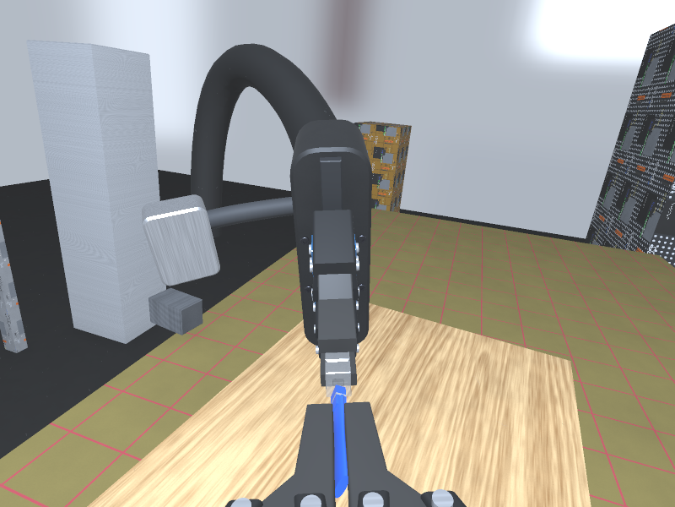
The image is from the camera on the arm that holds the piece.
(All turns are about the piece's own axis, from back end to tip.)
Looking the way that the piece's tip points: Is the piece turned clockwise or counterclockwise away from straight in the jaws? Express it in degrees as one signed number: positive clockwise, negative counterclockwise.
21

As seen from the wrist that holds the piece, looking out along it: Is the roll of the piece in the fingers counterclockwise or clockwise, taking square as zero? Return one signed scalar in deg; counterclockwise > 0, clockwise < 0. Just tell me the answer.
-21

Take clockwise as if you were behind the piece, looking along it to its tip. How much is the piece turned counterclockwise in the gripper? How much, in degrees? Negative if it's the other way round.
-21

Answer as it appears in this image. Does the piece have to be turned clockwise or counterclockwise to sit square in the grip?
counterclockwise
